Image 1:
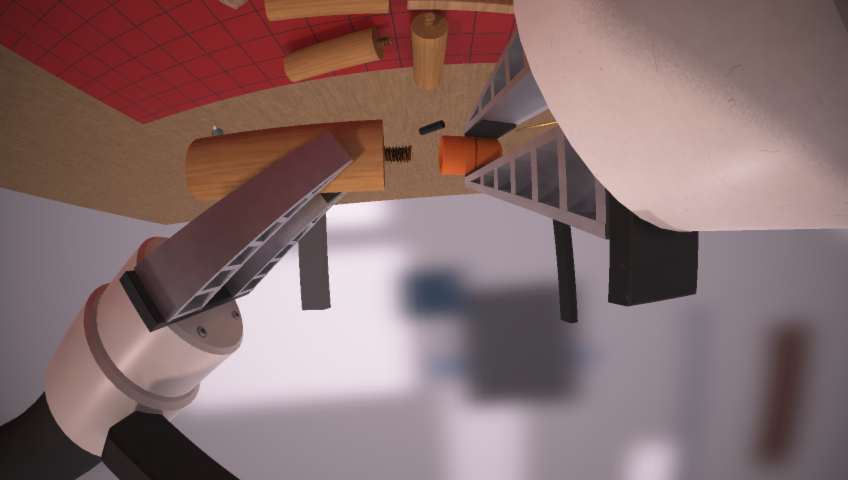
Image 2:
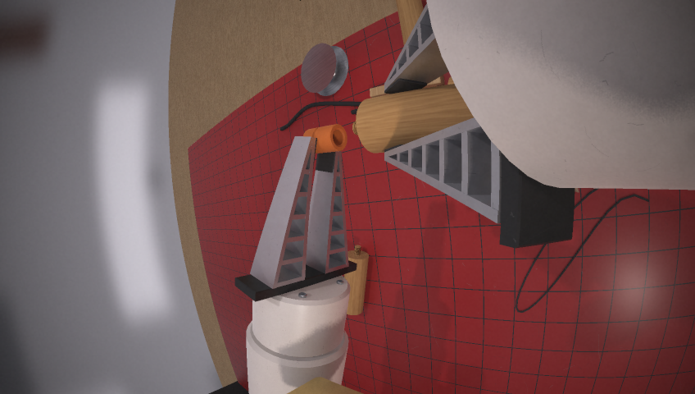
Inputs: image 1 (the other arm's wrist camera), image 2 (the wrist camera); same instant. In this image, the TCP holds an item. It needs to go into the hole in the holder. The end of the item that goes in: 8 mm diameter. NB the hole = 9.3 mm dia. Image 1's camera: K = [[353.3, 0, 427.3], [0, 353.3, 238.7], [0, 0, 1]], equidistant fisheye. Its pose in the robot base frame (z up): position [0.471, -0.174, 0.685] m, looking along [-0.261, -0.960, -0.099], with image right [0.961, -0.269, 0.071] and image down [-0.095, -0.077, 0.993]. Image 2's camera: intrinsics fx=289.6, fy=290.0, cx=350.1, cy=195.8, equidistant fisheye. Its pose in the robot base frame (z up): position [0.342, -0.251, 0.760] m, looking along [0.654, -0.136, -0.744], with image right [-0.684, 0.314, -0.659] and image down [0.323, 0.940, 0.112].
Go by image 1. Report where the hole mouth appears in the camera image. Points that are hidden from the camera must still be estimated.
x=440, y=154
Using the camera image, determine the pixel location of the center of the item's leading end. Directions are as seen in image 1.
x=411, y=154
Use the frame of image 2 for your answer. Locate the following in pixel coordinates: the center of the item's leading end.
x=356, y=128
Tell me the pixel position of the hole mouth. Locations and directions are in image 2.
x=339, y=137
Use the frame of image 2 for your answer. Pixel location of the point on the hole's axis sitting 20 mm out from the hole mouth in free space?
x=367, y=133
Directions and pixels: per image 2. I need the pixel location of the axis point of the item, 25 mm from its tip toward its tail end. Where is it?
x=394, y=122
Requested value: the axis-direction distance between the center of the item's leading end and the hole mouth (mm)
11.5
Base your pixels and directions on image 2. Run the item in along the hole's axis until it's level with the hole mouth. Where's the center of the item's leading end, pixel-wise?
x=340, y=130
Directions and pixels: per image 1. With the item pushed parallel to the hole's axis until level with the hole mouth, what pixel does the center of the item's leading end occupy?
x=439, y=154
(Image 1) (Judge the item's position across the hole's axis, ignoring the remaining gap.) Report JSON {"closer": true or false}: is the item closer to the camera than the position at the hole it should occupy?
{"closer": false}
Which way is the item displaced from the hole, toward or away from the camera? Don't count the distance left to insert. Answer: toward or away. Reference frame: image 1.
away
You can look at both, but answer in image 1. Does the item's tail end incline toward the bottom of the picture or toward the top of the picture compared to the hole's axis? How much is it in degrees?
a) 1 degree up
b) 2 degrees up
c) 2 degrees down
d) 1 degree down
c
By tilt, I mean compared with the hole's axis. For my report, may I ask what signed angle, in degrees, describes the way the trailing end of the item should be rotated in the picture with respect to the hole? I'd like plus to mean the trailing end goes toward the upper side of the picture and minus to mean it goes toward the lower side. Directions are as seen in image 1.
+2°
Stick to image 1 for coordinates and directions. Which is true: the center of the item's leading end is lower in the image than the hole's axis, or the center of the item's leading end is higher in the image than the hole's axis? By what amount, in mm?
0.1 mm higher
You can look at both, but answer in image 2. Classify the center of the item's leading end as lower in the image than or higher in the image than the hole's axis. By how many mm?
3.8 mm higher
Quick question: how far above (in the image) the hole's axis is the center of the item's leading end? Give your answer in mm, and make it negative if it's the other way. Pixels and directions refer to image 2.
3.8
